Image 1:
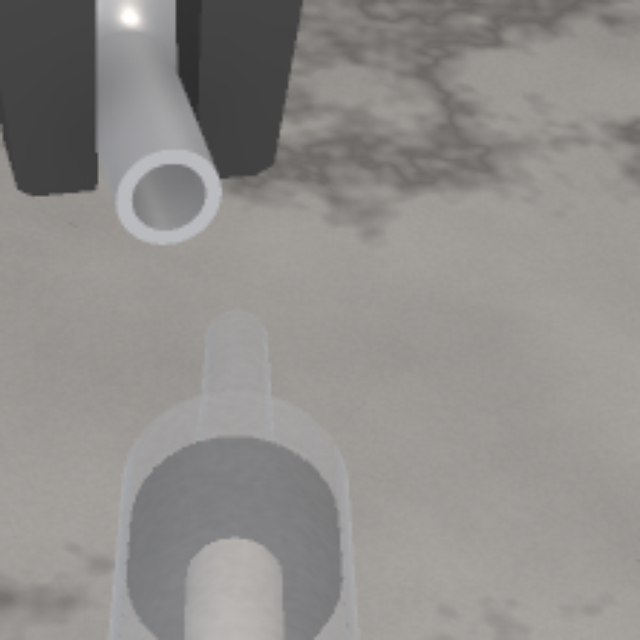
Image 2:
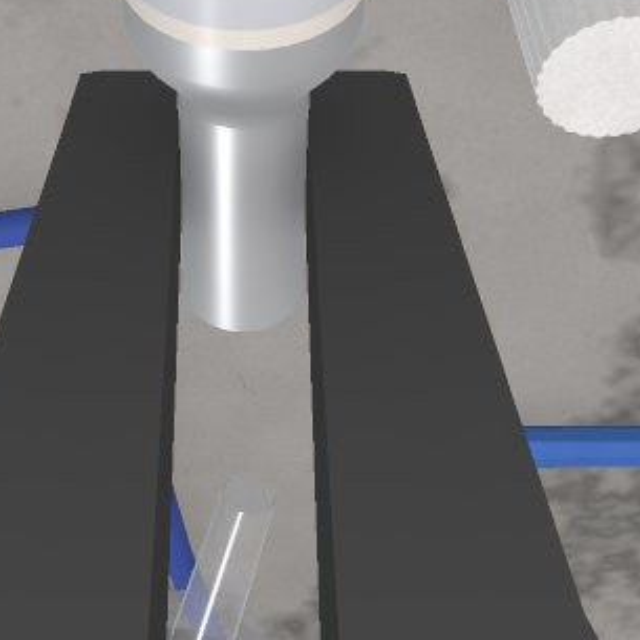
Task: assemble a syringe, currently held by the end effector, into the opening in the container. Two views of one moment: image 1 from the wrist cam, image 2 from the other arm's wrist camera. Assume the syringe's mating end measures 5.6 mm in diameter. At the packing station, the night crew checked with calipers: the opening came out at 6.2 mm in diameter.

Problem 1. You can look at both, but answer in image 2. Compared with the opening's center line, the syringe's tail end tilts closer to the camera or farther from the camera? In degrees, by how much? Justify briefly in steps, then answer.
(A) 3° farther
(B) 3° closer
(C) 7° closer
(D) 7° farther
Tip at (249, 493)
10 mm back along its center line: (223, 572)
If it were straight, that would be at (249, 561)
The difference has a component of 13.7 px closer to the camera
At about 10.33 px/mm, that's 13.7 / 10.33 = 1.3 mm
Its tail end leans asin(1.3 / 10) = 7° that way, so its tip points farther from the camera
So: C
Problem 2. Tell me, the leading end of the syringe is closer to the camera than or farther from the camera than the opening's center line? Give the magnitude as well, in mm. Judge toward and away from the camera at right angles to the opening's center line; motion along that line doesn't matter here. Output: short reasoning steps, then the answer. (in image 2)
Image 2: tip at (249, 493), opening at (243, 285)
Image 1: tip at (236, 337), opening at (169, 197)
Let g be the gap along the axis, d the offset away from image 2's camera, and s the offset to the right in image 2
s ≈ 0.5 mm
In image 2 it looks 17.0 mm out along the axis: 0.66 g - 0.75 d = 17.0
In image 1 it looks 11.2 mm out along the axis: 0.55 g + 0.8 d + 0.25 s = 11.2
Solving: g = 23.3 mm, d = -2.2 mm
So: Closer, 2.2 mm
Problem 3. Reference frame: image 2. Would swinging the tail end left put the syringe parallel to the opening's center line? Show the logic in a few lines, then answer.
Tip at (249, 493)
10 mm back along its center line: (223, 572)
If it were straight, that would be at (249, 561)
The difference has a component of 25.5 px left
At about 11.57 px/mm, that's 25.5 / 11.57 = 2.2 mm
Its tail end leans asin(2.2 / 10) = 13° that way, so its tip points right
So: No
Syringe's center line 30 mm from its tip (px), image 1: (234, 556)
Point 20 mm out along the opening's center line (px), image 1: (220, 336)
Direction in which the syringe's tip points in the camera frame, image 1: [0.00, -0.62, 0.78]
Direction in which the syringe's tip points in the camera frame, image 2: [0.22, -0.83, -0.51]
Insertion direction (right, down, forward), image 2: [0.00, -0.77, -0.64]
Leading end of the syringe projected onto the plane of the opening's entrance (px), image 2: (250, 307)
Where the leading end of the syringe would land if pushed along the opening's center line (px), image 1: (175, 174)
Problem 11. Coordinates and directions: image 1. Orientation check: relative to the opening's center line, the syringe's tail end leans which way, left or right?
Left
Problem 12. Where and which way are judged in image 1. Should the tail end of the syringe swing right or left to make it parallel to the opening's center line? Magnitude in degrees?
Right, 10°
